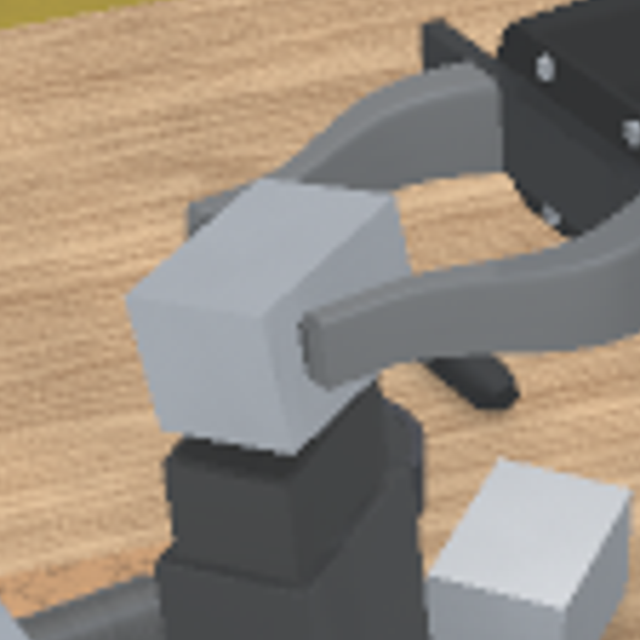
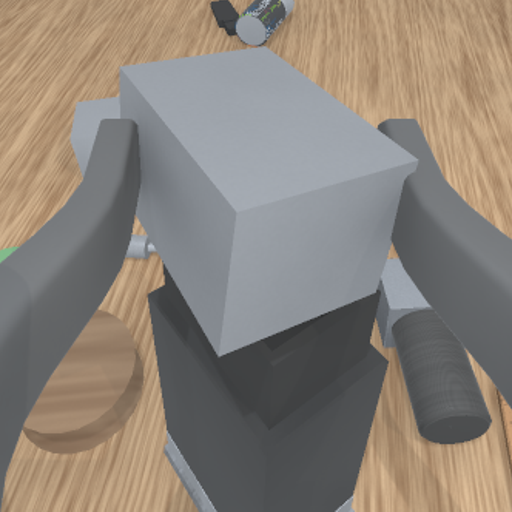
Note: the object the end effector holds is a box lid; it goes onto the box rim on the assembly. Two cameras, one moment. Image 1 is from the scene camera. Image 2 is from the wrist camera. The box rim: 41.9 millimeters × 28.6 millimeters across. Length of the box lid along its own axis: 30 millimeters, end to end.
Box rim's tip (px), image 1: (271, 417)
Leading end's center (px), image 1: (292, 381)
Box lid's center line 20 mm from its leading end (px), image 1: (271, 292)
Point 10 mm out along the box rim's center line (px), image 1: (265, 375)
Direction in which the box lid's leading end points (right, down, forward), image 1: [0.22, 0.75, 0.62]
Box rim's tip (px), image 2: (263, 259)
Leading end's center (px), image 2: (237, 238)
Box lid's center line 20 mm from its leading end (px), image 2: (248, 157)
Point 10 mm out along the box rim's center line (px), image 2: (264, 227)
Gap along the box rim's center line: 10.2 mm
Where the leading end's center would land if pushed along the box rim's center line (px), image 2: (237, 271)
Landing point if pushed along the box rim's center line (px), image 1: (298, 424)
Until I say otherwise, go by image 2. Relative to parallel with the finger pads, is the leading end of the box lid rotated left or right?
Left
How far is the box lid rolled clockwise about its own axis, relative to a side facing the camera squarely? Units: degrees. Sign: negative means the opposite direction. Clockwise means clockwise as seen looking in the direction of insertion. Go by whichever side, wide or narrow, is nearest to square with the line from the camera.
-34
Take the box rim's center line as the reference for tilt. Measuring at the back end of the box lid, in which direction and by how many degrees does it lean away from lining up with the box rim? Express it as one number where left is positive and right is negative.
-6°
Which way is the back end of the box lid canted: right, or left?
It's canted right.
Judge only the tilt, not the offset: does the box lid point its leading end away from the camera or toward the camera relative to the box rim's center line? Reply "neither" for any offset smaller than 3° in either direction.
Toward
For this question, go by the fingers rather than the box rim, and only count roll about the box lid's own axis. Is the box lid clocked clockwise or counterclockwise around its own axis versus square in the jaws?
Counterclockwise
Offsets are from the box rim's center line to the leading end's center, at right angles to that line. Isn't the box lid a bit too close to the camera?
Yes
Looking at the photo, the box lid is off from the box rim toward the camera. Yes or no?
Yes
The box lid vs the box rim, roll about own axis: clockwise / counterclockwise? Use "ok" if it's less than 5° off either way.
Clockwise
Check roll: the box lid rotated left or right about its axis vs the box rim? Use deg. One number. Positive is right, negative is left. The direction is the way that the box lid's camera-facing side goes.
-7
